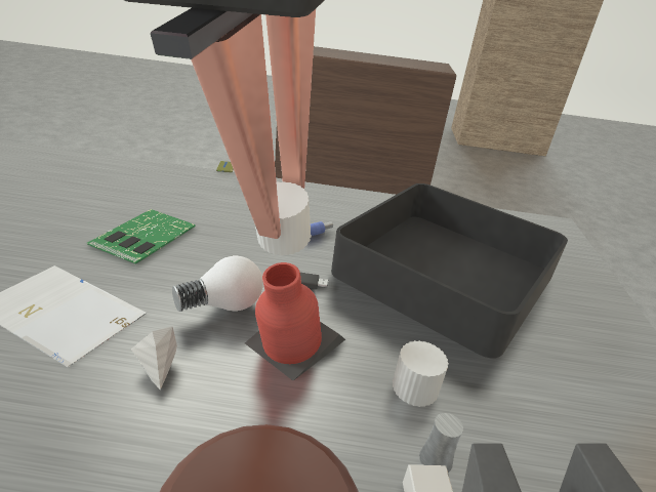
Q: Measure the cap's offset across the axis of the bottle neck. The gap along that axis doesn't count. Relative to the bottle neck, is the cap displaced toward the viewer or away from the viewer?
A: Away from the viewer
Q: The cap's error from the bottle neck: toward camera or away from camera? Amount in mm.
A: Away from camera, 2.5 mm.
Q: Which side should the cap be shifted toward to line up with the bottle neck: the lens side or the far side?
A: the lens side
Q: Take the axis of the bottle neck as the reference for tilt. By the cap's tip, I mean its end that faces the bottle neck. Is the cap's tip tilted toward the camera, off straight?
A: No.
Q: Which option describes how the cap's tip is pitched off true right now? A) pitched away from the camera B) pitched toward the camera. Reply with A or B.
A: A
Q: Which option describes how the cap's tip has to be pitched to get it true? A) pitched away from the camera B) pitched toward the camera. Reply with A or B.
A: B
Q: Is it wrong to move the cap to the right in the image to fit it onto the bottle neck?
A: Yes
